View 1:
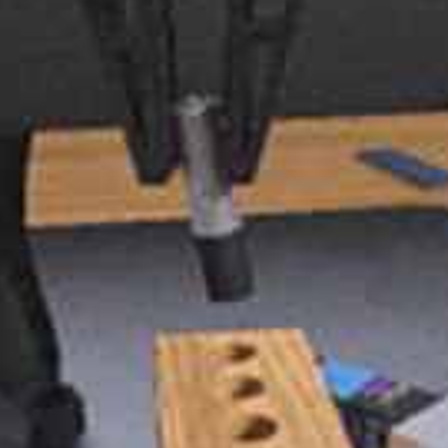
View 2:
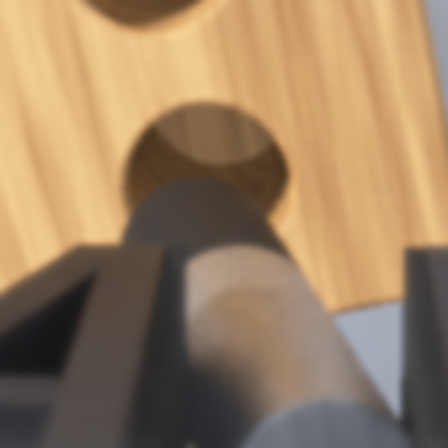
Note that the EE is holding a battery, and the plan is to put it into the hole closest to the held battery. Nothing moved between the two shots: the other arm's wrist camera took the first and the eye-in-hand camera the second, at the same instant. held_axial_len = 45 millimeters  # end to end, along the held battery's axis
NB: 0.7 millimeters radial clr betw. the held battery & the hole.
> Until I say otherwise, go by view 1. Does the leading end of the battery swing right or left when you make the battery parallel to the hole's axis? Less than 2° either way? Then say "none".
Left
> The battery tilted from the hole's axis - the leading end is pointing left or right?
Right
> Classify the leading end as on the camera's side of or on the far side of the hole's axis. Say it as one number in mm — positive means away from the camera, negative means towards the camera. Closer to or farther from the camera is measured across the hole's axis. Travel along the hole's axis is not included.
0.6
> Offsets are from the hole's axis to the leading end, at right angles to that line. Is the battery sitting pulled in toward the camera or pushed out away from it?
Pushed out away from the camera, 0.6 mm.
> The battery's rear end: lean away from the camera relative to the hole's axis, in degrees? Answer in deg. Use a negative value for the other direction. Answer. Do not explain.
1
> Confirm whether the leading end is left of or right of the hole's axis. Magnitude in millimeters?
Right, 0.4 mm
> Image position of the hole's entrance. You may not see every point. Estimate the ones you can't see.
(229, 351)
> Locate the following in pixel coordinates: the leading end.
(231, 296)
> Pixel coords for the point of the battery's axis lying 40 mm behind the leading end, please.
(196, 123)
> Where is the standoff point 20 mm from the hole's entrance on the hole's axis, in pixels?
(229, 271)
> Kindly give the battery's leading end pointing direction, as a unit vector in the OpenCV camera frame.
[0.25, 0.89, 0.38]
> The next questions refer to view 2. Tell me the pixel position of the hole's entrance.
(208, 187)
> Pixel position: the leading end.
(196, 253)
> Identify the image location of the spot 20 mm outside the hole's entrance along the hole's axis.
(198, 271)
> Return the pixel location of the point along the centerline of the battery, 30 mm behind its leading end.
(277, 406)
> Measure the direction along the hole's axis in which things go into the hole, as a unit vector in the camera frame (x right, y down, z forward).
[-0.03, -0.42, 0.91]
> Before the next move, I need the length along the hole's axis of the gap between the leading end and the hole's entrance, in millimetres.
13.8 mm
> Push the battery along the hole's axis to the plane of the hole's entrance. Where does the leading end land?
(203, 197)
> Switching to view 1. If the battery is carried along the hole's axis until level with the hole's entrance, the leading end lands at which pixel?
(231, 350)
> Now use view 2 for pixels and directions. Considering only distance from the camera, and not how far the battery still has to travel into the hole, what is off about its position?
It is too far from the camera
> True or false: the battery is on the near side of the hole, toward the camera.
False
